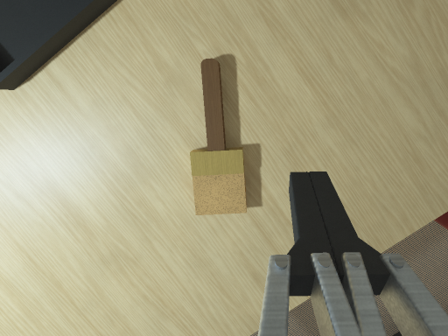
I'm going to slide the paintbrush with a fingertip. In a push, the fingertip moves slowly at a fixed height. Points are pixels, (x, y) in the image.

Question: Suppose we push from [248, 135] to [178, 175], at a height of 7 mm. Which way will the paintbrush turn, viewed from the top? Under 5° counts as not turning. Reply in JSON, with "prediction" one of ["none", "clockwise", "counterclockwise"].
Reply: {"prediction": "counterclockwise"}
